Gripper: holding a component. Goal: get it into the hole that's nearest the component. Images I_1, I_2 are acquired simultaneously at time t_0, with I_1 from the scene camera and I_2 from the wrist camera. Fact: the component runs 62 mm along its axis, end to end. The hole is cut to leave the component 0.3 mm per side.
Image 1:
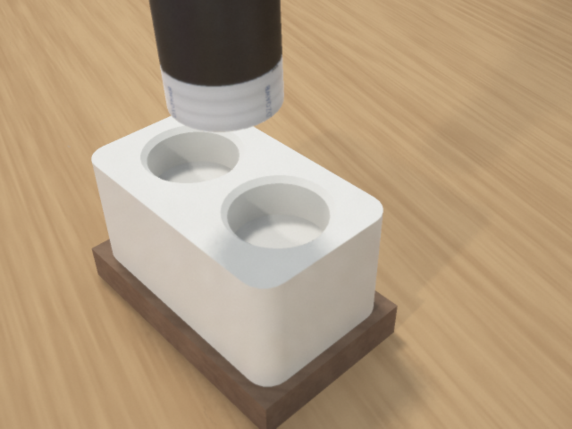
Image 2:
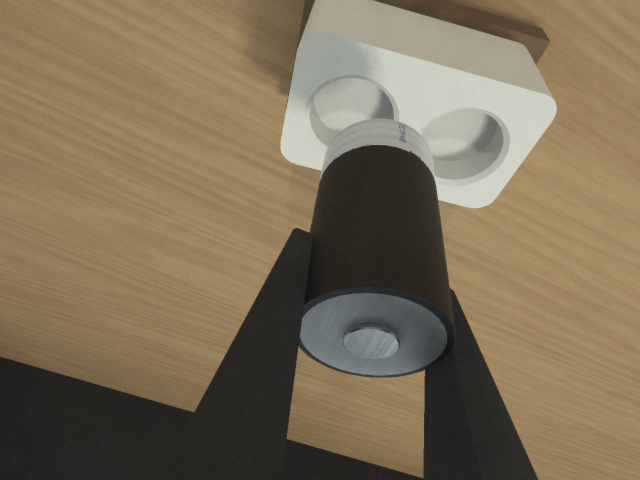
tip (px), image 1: (225, 99)
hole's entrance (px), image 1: (278, 209)
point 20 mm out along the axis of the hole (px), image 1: (277, 158)
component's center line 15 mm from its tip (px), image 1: (220, 51)
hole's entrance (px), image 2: (350, 121)
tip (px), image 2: (377, 167)
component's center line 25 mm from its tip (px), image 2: (375, 221)
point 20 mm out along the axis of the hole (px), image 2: (347, 150)
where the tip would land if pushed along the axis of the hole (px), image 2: (379, 99)
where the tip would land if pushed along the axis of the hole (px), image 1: (234, 214)

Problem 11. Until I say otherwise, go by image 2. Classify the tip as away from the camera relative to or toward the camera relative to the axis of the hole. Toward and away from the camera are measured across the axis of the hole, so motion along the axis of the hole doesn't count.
toward

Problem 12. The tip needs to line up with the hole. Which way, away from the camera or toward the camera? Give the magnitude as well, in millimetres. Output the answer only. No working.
away, 10.1 mm

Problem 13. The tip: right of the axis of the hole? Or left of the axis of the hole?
right

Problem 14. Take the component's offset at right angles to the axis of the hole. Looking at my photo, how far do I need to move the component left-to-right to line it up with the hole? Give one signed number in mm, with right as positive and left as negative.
-10.3 mm

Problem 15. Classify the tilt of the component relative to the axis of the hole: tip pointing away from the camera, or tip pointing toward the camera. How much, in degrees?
away, 2°

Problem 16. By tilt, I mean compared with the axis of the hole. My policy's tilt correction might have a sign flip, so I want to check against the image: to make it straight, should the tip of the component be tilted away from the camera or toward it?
The tip should be tilted toward the camera.
